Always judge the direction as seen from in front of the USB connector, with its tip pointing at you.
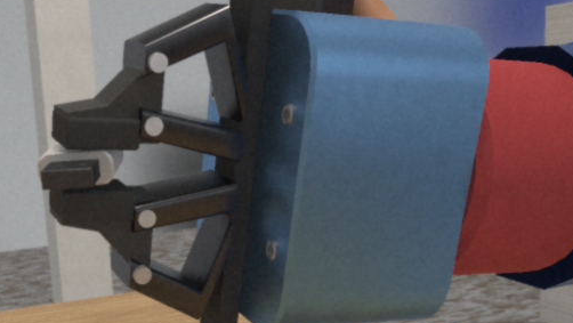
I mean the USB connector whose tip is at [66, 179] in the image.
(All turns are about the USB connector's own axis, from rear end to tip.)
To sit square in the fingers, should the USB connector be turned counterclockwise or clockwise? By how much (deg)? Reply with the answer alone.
clockwise, 8.7 deg
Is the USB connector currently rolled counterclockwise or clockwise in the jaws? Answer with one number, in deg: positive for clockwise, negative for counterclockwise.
-8.7
